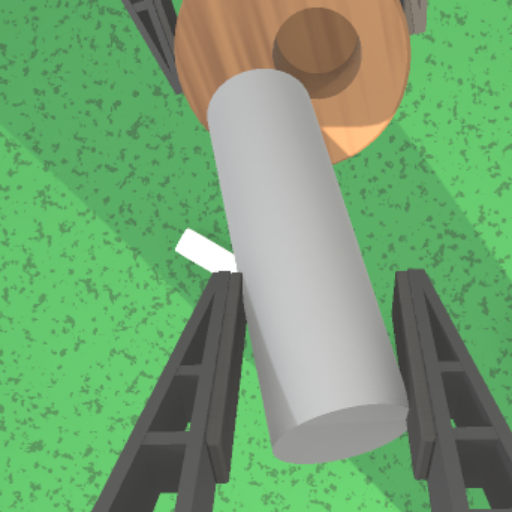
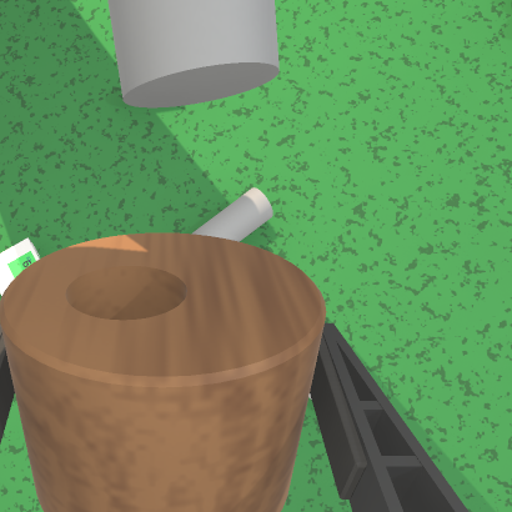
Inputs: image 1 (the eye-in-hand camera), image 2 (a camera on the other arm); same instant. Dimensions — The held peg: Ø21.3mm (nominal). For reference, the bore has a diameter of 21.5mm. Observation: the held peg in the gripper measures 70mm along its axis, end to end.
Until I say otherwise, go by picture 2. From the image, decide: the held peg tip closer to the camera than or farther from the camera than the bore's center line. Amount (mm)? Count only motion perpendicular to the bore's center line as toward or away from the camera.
closer, 2.8 mm

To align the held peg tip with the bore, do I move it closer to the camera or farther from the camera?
farther

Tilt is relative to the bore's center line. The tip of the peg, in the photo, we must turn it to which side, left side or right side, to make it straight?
left

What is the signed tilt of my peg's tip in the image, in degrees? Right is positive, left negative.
8°

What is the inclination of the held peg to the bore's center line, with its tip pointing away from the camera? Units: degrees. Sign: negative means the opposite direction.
-18

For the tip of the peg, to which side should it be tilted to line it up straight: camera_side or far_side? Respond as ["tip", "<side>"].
["tip", "far_side"]

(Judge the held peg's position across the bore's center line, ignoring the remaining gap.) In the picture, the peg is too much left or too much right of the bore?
Too much right

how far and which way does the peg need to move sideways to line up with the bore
11.4 mm left
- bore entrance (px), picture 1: (317, 55)
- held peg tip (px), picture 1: (260, 114)
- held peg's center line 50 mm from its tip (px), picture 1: (314, 321)
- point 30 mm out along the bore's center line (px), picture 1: (318, 110)
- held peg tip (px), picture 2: (199, 87)
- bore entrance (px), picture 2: (126, 290)
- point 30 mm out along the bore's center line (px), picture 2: (118, 99)
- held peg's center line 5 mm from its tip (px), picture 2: (195, 46)
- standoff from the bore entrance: 31.7 mm
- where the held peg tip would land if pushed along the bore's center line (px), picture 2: (191, 297)
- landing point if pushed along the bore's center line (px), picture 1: (268, 55)

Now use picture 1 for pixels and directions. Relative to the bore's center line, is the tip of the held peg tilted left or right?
left

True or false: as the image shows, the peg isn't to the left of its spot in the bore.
False
